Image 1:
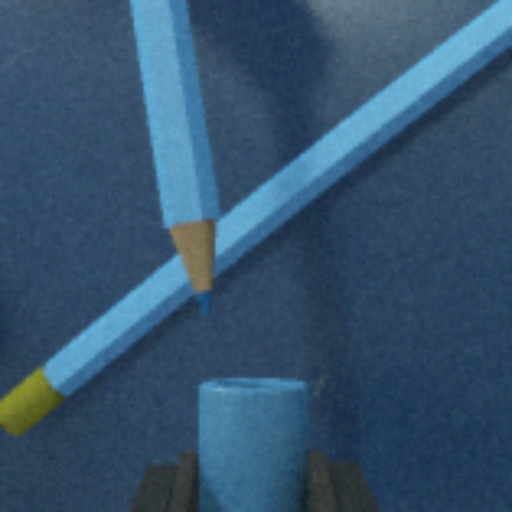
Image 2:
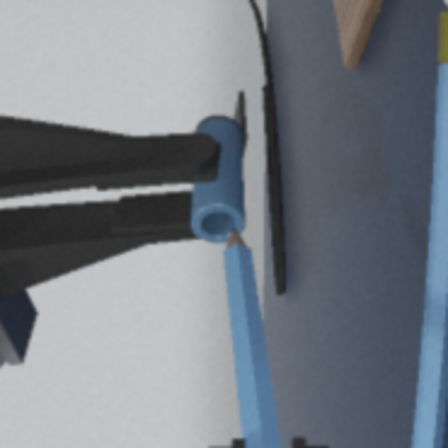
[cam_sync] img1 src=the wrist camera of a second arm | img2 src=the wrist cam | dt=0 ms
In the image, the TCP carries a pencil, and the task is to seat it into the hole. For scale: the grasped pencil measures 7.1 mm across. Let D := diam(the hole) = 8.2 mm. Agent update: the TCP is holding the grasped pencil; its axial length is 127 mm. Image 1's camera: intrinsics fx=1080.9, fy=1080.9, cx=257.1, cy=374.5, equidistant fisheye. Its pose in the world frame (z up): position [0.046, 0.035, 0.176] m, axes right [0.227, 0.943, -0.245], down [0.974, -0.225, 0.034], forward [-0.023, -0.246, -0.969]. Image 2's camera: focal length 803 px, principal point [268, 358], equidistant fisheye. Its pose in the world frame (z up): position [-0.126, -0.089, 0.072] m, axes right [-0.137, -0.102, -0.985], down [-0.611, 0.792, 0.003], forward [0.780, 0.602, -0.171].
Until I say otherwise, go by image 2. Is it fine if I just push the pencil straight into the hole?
No. Tilt the pencil's rear end 3° left and 10° away from the camera, pivoting on its leading end. Move the pencil 3.6 mm left and 6.3 mm away from the camera. Then push it straight in.
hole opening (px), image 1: [253, 383]
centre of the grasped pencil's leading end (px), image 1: [207, 314]
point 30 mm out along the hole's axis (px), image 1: [253, 132]
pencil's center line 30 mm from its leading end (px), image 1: [170, 79]
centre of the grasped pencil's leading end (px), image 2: [234, 228]
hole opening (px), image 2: [218, 225]
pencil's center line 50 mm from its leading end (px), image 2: [253, 379]
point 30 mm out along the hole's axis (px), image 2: [219, 318]
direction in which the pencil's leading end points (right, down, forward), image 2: [-0.10, -0.67, 0.73]
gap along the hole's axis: 8.1 mm
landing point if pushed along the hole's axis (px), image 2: [233, 205]
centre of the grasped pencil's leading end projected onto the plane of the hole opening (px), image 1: [207, 379]

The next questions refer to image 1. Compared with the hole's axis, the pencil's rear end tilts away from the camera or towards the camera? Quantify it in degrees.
away, 4°
